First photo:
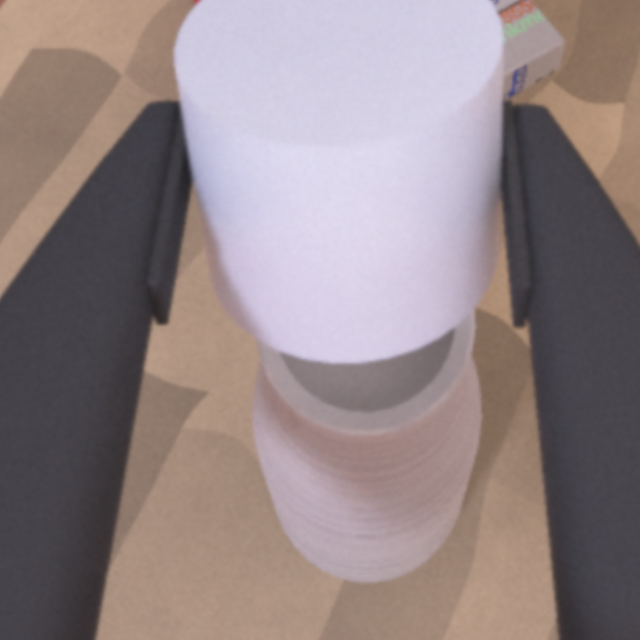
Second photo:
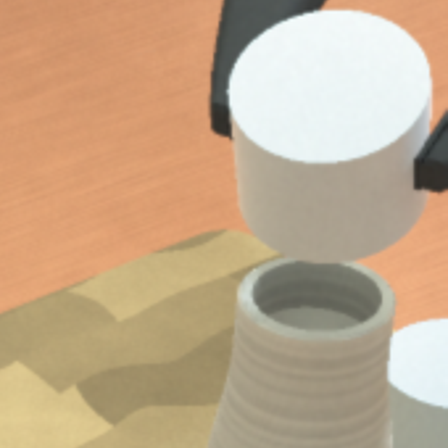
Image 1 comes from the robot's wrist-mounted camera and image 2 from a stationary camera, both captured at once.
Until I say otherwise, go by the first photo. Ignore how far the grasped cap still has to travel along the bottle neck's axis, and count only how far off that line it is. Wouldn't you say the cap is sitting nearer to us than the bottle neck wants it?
No
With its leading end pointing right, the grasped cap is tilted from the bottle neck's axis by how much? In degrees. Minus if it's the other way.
1.7
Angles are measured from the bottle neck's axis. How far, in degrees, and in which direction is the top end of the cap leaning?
1.7° to the left
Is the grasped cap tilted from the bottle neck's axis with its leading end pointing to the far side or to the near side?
Near side
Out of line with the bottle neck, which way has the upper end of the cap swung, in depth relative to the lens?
Away from the lens
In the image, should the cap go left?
No
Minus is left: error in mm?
-1.2 mm
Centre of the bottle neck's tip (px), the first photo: (365, 315)
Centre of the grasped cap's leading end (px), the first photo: (353, 240)
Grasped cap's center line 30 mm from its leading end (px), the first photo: (339, 34)
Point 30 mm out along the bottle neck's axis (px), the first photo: (363, 226)
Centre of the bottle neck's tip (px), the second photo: (316, 295)
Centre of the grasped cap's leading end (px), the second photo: (332, 189)
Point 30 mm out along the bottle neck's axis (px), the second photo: (331, 159)
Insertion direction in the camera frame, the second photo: [0.08, 0.77, 0.63]
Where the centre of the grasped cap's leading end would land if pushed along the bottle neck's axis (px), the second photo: (321, 298)
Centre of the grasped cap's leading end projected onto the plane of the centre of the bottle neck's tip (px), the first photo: (356, 310)
